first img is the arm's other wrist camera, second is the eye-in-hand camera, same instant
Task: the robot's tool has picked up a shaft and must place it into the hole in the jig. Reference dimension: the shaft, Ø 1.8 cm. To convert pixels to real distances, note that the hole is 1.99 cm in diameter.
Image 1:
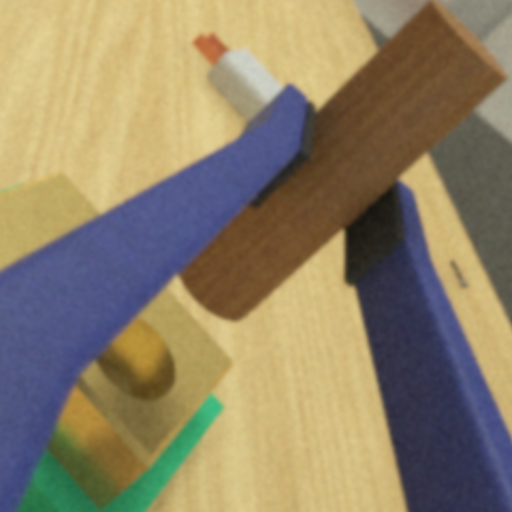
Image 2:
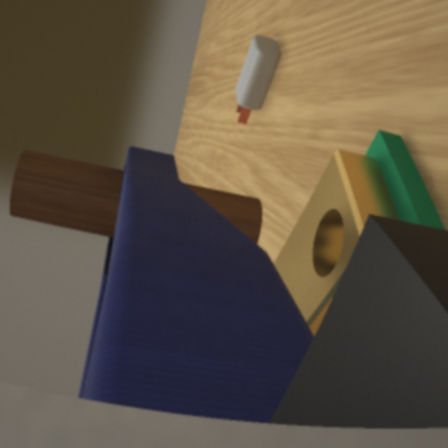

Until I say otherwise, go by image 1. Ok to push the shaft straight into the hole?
Not yet. Shift the shaft 0.9 mm away from the camera. Then push it straight in.
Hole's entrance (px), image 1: (134, 354)
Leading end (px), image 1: (213, 280)
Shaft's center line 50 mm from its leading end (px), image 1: (409, 94)
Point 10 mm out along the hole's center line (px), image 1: (167, 322)
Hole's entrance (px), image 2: (327, 242)
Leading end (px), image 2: (250, 230)
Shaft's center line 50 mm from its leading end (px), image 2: (68, 193)
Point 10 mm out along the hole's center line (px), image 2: (295, 237)
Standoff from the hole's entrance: 23.7 mm
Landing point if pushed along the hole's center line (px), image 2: (328, 244)
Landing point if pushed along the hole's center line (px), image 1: (132, 357)
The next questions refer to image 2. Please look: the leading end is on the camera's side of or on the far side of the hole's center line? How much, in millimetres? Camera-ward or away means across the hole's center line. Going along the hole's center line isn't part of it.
Camera's side, 0.8 mm
